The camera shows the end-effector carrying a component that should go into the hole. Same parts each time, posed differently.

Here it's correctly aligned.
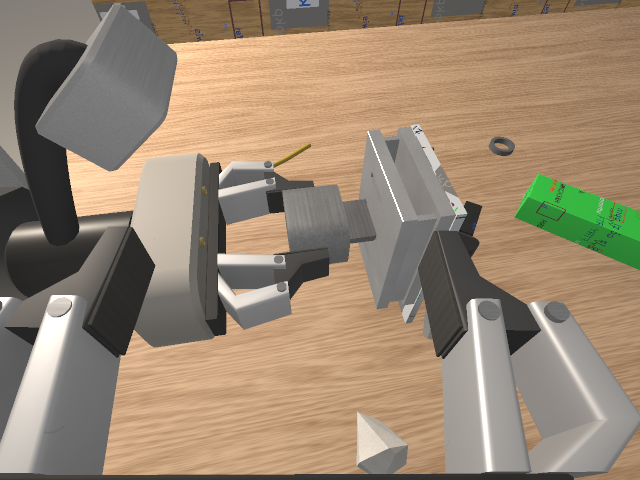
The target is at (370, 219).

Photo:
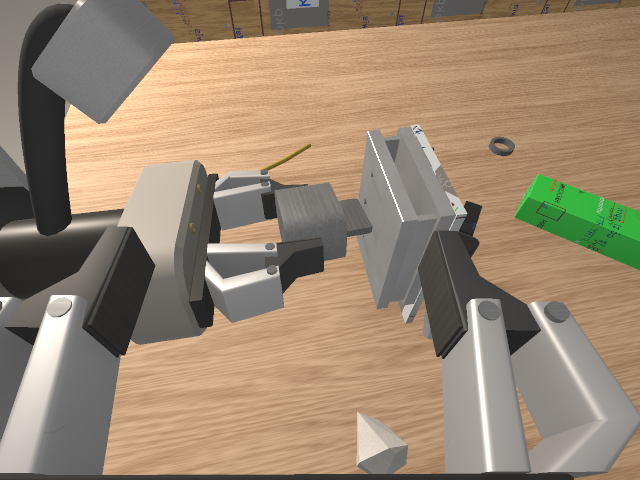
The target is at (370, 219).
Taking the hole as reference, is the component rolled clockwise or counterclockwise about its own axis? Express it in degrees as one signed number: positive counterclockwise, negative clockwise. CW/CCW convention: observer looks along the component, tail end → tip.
+11

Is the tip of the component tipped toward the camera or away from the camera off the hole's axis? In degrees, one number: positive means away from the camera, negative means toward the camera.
+4

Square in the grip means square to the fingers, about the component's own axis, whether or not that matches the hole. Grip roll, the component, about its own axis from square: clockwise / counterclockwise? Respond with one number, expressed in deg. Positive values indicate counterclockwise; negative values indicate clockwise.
-2
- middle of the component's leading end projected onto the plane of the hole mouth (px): (370, 213)

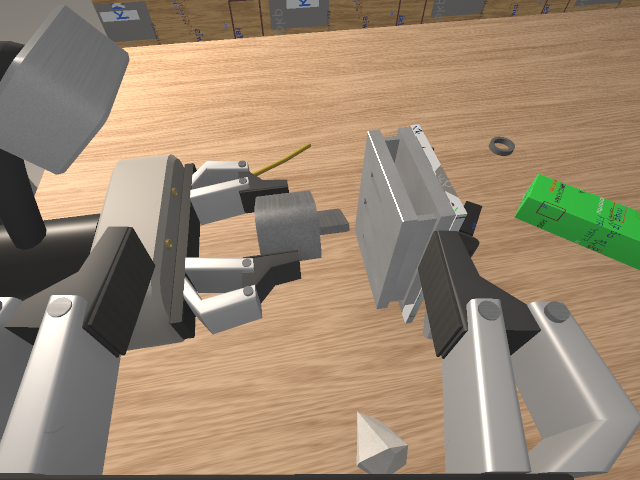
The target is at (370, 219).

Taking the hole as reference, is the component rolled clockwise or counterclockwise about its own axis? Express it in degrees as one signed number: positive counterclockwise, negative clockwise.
+31

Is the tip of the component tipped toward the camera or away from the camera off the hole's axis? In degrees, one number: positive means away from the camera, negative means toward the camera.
-1

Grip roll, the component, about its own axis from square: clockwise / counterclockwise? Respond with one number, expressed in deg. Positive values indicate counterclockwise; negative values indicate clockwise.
+31
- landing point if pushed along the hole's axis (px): (370, 215)

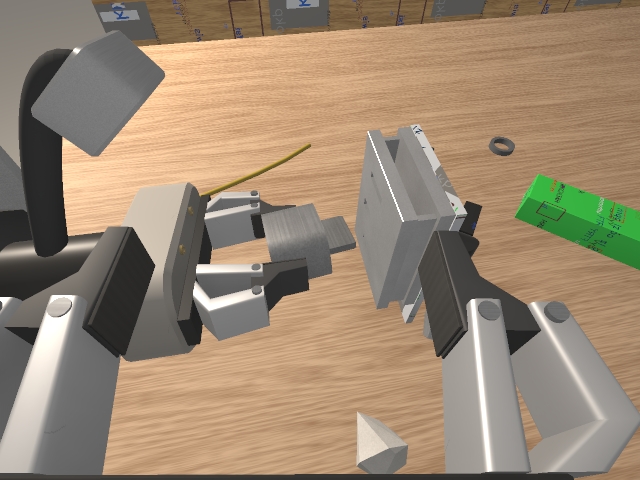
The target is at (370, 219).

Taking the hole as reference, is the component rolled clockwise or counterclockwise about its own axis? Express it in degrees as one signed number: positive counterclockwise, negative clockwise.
+14

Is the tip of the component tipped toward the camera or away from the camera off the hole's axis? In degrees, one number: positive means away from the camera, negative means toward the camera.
+1

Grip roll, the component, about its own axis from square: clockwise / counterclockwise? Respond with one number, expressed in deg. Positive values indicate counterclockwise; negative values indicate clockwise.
0
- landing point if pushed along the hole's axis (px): (368, 228)

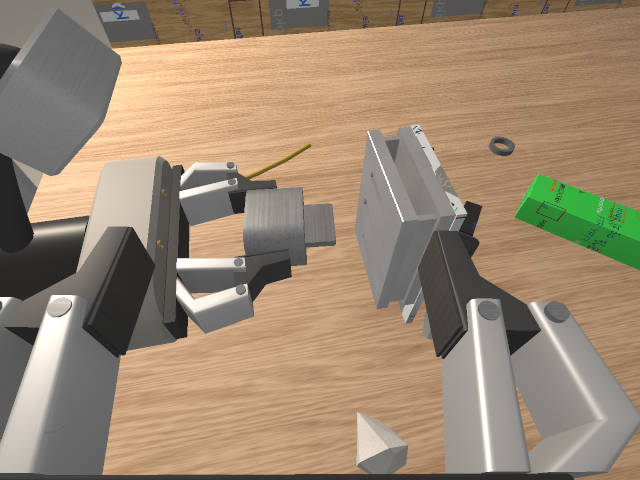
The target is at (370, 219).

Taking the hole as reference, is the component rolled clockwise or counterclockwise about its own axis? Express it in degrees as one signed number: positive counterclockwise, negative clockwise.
0

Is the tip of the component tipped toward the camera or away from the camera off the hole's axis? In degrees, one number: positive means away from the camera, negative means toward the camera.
-5

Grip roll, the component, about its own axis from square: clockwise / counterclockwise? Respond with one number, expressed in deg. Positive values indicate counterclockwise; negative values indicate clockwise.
0
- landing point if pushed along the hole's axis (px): (370, 219)

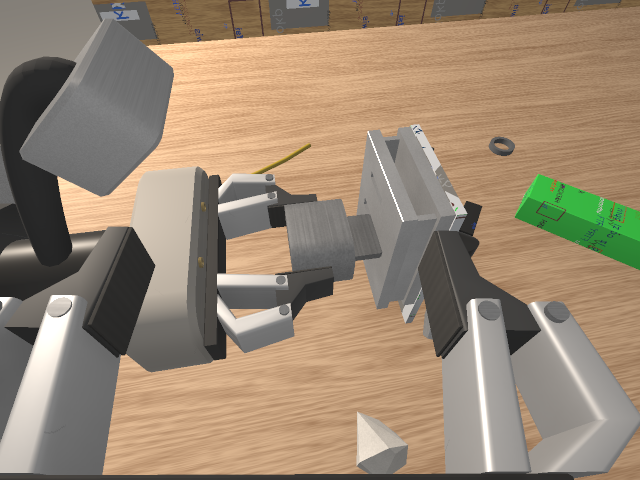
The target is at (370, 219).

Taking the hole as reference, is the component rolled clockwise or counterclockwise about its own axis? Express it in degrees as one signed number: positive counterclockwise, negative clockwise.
0

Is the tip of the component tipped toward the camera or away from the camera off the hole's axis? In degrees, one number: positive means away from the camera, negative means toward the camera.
0

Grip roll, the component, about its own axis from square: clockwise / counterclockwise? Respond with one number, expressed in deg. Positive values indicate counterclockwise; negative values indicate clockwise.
0
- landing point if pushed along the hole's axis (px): (375, 234)

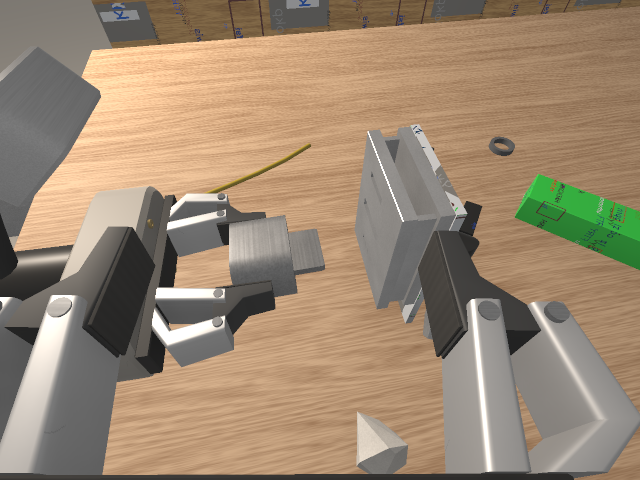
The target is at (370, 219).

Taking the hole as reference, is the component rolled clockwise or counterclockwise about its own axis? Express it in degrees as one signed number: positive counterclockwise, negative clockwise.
+4

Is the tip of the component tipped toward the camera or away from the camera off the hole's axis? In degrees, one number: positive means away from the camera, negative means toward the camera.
-2

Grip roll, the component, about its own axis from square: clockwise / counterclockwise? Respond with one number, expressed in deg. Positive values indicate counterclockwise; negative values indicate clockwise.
0
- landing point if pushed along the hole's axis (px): (373, 241)

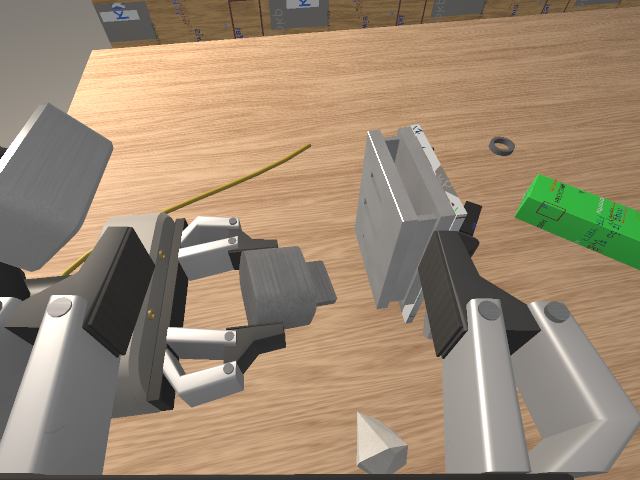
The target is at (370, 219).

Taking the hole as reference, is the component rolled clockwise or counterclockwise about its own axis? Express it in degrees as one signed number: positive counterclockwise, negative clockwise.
+1

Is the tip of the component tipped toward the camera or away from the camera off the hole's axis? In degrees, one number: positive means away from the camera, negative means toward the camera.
+17

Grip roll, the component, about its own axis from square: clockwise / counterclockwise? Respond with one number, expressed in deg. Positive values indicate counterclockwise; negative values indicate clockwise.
+2
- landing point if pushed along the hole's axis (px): (374, 274)
